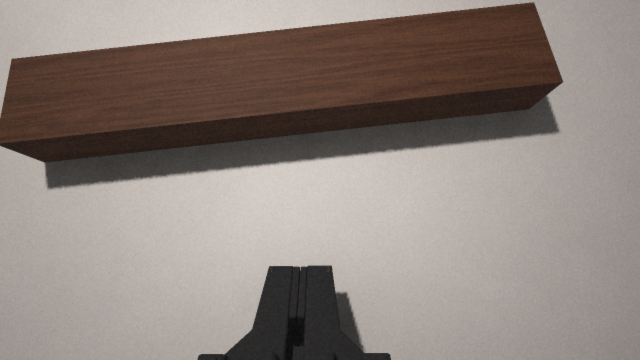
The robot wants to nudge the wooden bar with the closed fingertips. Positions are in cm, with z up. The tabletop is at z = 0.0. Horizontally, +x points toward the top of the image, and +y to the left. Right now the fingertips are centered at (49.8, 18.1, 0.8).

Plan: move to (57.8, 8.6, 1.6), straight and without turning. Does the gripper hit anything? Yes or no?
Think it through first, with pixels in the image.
Path of the gripper's tip: (301, 282) to (534, 78)
Height above the table: 0.8 cm to 1.6 cm
After 10.4 cm, a finger hits the wooden bar at (476, 91).
Answer: Yes

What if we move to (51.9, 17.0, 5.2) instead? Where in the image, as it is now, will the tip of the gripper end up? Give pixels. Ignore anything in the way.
(331, 200)
